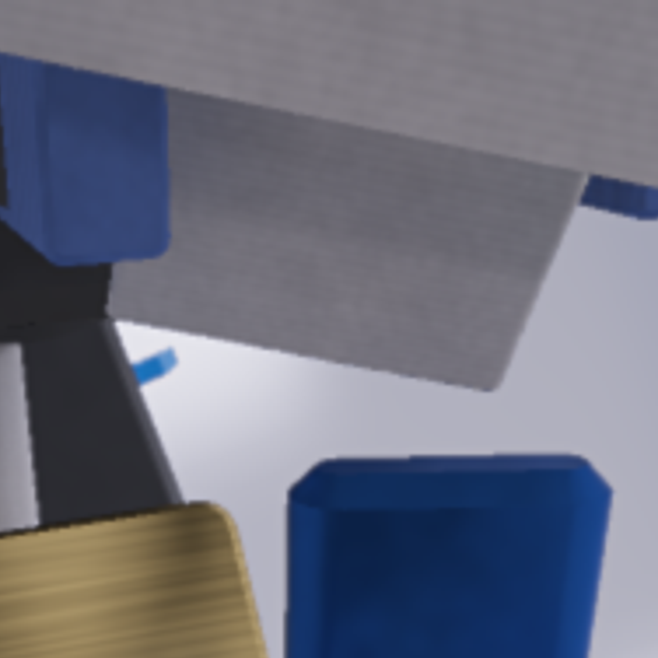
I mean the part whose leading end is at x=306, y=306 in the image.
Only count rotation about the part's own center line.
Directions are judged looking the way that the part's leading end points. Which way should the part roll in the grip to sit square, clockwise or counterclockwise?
Counterclockwise

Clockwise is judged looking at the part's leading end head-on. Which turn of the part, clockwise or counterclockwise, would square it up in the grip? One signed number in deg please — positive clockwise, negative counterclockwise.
+18

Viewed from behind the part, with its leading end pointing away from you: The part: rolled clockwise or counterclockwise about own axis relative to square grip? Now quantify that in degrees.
Clockwise, 18 degrees

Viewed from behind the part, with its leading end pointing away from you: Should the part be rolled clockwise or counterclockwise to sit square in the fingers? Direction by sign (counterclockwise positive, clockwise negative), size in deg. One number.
+18
